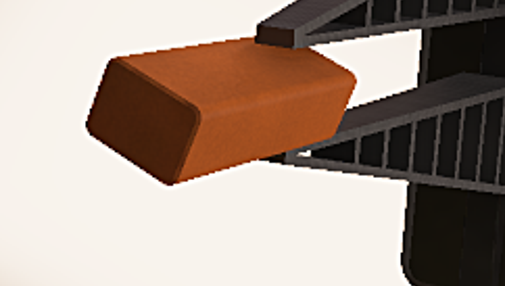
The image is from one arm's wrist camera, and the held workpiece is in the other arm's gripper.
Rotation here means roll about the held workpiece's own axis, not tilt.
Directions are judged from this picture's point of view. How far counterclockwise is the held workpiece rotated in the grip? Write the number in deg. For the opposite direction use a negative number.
-20.4
